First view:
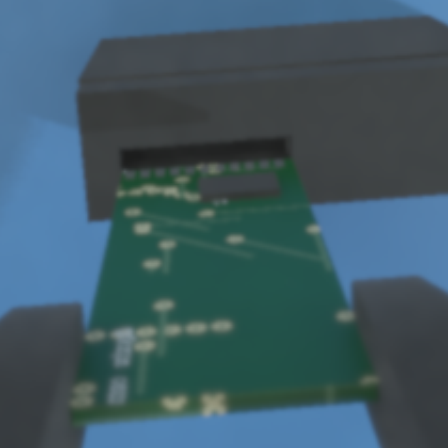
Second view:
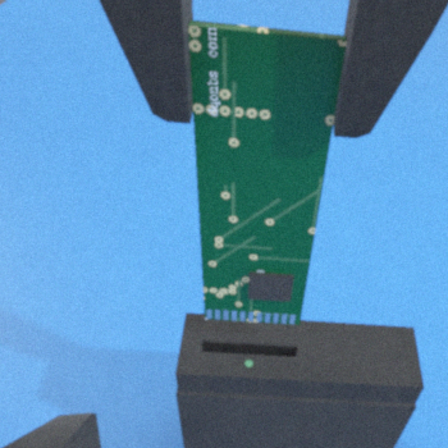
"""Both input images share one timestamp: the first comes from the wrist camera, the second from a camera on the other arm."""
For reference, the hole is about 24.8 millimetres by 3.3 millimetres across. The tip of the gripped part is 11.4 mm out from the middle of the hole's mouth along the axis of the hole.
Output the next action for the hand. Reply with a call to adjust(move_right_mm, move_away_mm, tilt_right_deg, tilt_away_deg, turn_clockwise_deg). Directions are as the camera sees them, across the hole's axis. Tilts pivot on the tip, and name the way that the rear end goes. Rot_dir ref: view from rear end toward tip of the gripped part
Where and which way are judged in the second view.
adjust(-0.3, -0.6, 0, 0, 0)
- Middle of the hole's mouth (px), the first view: (205, 154)
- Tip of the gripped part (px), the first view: (208, 170)
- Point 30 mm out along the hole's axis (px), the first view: (209, 214)
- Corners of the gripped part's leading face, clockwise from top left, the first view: (122, 171), (292, 158), (293, 169), (123, 182)
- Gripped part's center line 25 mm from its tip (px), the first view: (212, 226)
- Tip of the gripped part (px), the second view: (252, 319)
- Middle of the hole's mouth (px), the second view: (250, 348)
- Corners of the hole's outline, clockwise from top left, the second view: (202, 340), (297, 346), (297, 356), (201, 350)
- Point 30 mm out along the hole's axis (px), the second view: (254, 269)
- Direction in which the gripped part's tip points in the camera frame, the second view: [-0.09, 0.63, 0.77]
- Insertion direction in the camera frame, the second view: [-0.09, 0.63, 0.77]
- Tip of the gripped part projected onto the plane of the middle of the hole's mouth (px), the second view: (251, 346)
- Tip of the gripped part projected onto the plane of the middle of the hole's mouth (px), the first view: (206, 151)

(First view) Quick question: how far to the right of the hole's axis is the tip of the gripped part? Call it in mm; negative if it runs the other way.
+0.2
